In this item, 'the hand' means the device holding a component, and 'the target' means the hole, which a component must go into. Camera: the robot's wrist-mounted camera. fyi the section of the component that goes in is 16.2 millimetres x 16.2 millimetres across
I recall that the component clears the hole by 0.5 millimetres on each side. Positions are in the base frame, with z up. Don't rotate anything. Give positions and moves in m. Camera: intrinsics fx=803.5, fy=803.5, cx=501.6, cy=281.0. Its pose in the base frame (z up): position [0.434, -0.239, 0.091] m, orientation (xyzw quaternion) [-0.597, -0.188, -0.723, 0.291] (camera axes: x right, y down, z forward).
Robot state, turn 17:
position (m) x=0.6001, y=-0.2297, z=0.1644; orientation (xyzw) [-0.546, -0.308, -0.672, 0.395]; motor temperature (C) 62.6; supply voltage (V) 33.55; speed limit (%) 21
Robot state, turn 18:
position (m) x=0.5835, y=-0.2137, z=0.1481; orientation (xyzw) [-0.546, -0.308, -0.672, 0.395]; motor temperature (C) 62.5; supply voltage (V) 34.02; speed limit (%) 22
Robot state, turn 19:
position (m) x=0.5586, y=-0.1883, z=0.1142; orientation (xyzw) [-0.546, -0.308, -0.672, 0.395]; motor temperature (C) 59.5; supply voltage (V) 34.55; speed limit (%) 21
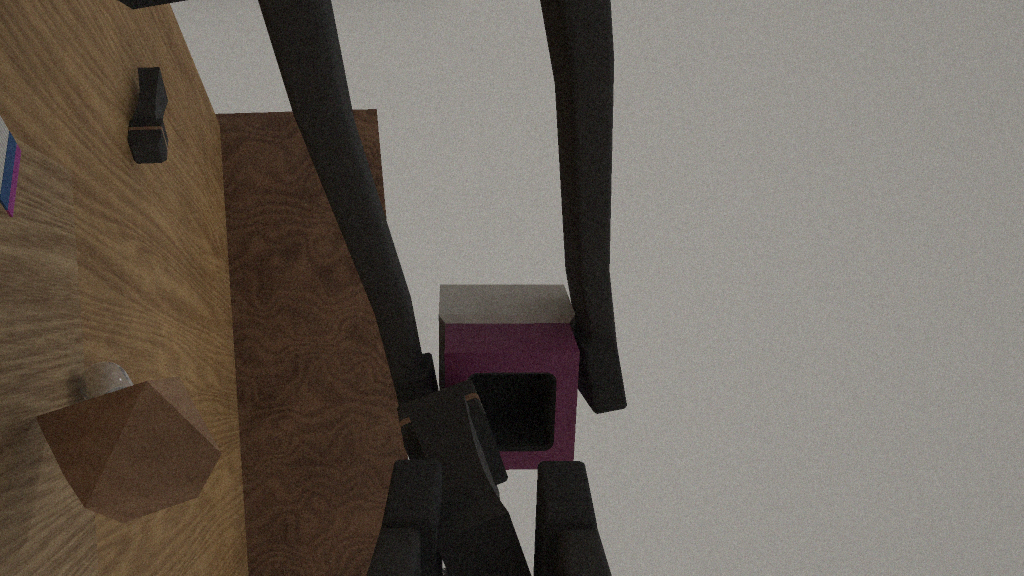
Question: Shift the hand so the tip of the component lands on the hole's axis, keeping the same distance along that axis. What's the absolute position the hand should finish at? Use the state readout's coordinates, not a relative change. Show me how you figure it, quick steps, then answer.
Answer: Now at x=0.5586, y=-0.1883, z=0.1142
Move by x=-0.0013, y=-0.0021, z=0.0140
x: 0.5586 - 0.0013 = 0.5573
y: -0.1883 - 0.0021 = -0.1904
z: 0.1142 + 0.0140 = 0.1282
Answer: x=0.5573, y=-0.1904, z=0.1282
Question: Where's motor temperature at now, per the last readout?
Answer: 59.5 C
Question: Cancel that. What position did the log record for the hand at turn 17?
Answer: x=0.6001, y=-0.2297, z=0.1644
